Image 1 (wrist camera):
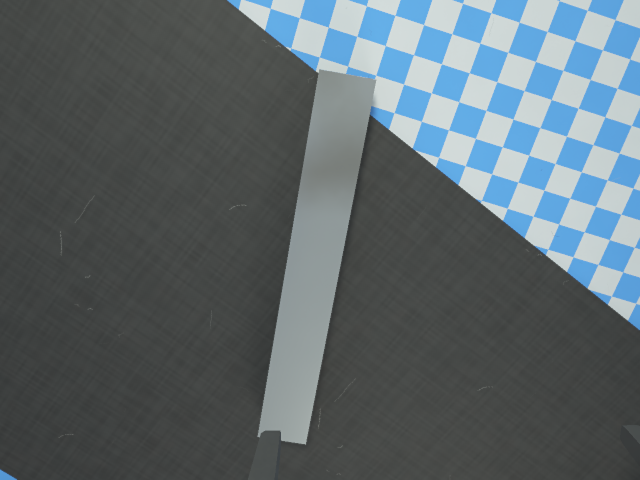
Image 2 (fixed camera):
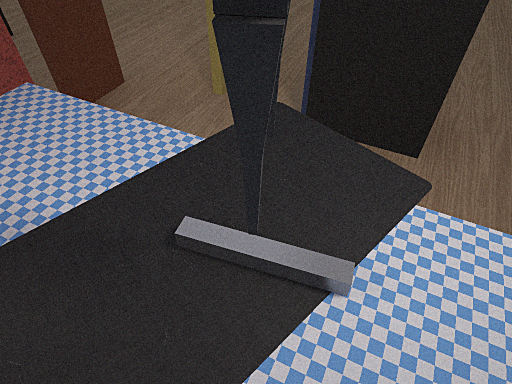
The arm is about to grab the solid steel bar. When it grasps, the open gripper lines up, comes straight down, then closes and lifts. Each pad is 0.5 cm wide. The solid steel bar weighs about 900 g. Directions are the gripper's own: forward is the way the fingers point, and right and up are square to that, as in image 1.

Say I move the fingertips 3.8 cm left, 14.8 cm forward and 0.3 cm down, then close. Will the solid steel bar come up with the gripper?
Yes

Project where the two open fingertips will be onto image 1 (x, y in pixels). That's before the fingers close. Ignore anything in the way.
[225, 268] and [404, 265]

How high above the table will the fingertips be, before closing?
1.3 cm

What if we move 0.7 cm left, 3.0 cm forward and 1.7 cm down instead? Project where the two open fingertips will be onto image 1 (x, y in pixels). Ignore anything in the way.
[265, 427] and [546, 423]

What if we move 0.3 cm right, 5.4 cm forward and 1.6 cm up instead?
[297, 303] and [559, 299]

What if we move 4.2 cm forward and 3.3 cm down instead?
[292, 447] and [551, 443]

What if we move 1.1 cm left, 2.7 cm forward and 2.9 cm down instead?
[256, 466] and [537, 462]
